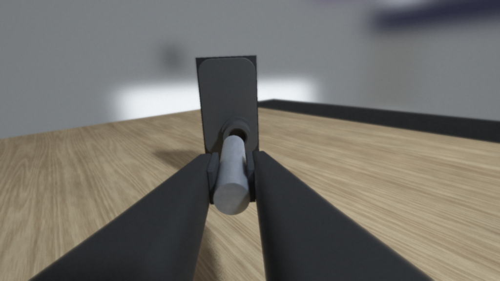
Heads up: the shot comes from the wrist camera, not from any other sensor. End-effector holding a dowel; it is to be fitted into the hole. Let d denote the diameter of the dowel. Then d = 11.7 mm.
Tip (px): (233, 145)
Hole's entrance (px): (237, 138)
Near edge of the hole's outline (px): (237, 129)
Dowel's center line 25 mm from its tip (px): (233, 162)
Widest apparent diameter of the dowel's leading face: 21 px
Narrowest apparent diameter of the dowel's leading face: 20 px
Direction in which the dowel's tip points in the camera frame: [-0.05, -0.29, 0.96]
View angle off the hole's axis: 16 deg
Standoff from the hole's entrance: 35.5 mm
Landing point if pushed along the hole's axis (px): (234, 129)
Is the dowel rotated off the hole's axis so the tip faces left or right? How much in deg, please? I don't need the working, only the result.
0 deg
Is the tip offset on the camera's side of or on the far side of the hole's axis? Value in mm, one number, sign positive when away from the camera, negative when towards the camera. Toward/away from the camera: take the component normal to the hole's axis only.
-6.2
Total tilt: 1 deg
